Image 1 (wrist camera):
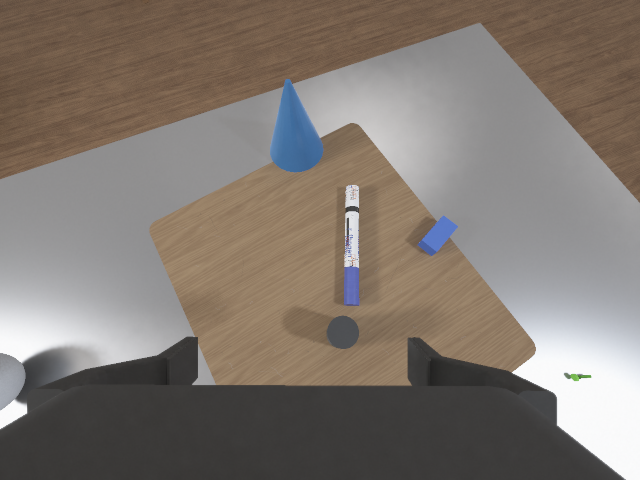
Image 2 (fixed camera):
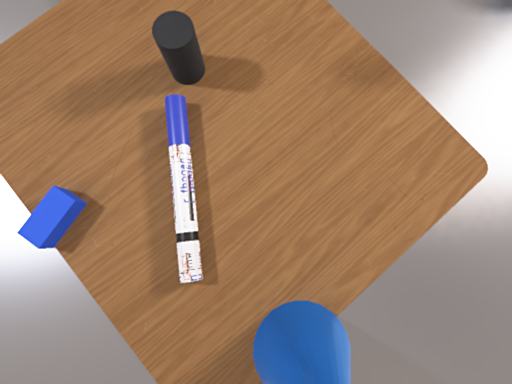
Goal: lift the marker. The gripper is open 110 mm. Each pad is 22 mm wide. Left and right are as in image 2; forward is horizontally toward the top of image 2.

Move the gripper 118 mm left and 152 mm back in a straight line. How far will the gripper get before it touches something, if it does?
All the way
